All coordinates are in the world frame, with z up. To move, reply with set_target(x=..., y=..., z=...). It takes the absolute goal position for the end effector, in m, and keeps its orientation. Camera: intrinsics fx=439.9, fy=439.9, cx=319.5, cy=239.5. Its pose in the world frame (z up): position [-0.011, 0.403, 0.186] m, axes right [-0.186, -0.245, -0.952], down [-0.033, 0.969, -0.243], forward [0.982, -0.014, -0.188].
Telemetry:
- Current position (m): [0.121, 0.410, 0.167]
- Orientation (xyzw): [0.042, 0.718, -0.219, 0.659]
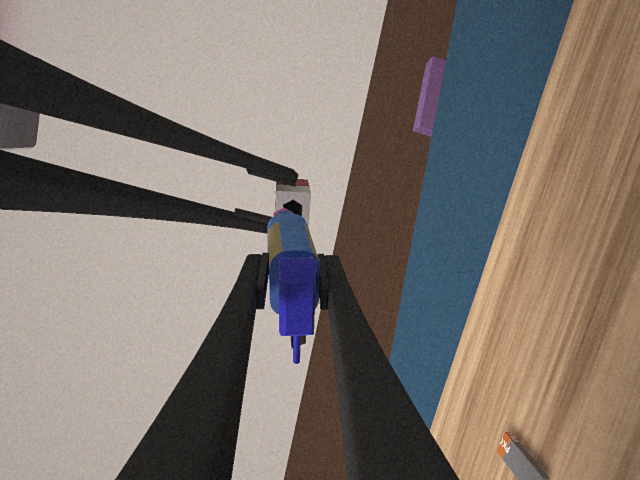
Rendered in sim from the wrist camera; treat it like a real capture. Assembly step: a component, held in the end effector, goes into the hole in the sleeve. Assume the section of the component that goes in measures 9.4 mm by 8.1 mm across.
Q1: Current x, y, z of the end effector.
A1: [0.121, 0.410, 0.167]
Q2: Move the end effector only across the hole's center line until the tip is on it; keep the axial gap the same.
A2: set_target(x=0.121, y=0.409, z=0.163)
